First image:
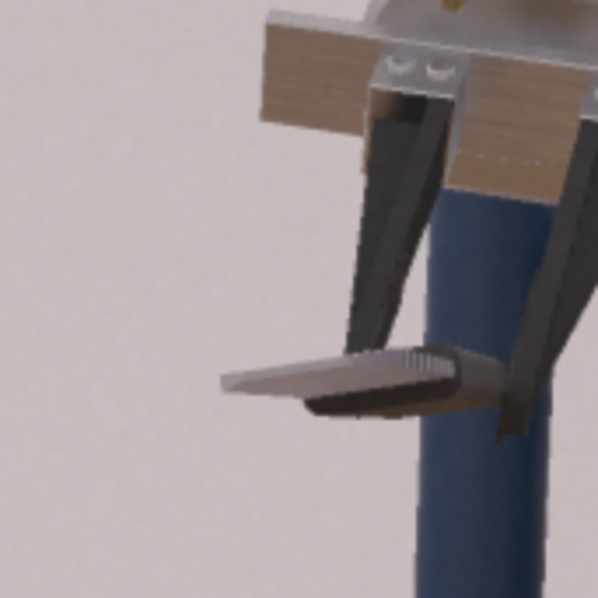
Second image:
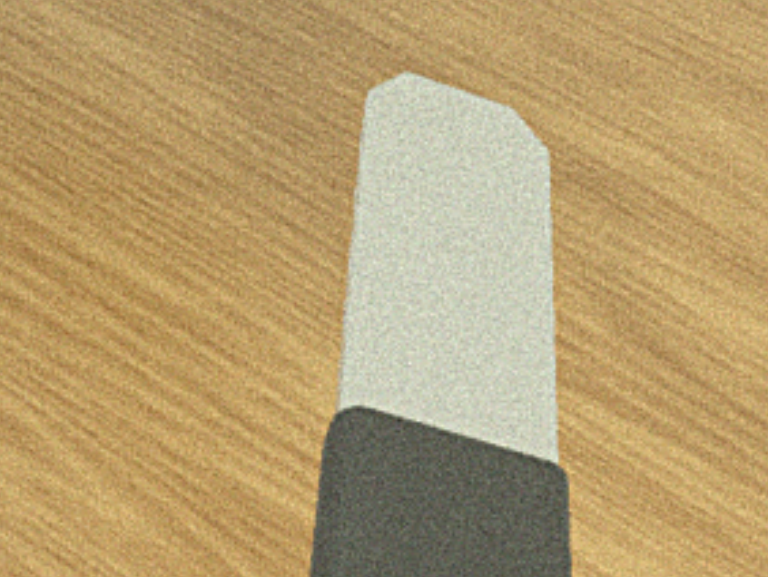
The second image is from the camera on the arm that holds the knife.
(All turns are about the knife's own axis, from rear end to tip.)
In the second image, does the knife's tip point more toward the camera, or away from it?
Away
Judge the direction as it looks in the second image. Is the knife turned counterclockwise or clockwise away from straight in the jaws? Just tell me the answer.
Clockwise
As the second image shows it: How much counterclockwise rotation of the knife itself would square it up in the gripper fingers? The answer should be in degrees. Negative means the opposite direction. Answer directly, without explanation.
18.6
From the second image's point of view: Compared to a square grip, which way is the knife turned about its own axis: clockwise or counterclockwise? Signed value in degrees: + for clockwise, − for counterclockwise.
18.6
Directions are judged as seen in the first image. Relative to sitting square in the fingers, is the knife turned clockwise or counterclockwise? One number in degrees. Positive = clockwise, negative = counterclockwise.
-18.6
